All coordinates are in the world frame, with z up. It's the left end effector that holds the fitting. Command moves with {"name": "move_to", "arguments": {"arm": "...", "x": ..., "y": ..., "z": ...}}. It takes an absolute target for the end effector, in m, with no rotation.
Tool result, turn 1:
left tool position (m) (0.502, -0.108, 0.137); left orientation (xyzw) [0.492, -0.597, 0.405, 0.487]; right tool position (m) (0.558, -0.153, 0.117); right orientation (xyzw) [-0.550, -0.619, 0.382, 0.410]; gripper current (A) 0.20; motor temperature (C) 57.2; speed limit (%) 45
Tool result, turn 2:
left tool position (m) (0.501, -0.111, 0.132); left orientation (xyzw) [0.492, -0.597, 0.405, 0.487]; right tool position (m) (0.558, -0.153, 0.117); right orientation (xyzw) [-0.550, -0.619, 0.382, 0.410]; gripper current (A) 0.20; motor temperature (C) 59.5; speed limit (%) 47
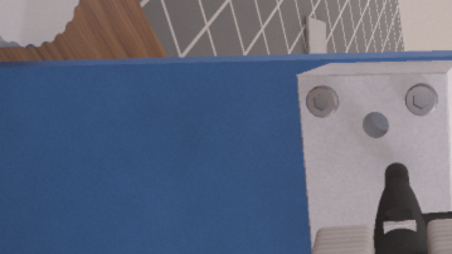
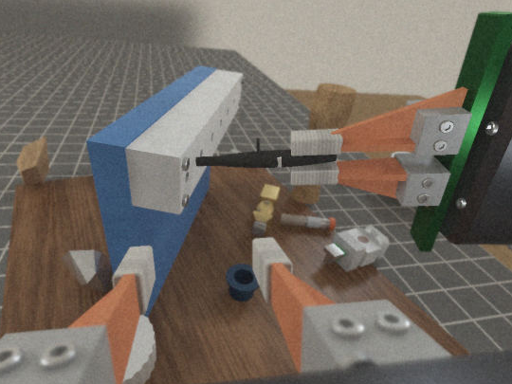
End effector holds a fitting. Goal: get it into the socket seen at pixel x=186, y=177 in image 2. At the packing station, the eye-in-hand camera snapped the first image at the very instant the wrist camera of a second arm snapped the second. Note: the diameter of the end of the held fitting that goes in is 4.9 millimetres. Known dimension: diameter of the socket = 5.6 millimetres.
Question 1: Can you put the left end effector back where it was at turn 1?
{"name": "move_to", "arguments": {"arm": "left", "x": 0.502, "y": -0.108, "z": 0.137}}
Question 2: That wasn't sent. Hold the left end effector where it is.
{"name": "move_to", "arguments": {"arm": "left", "x": 0.501, "y": -0.111, "z": 0.132}}
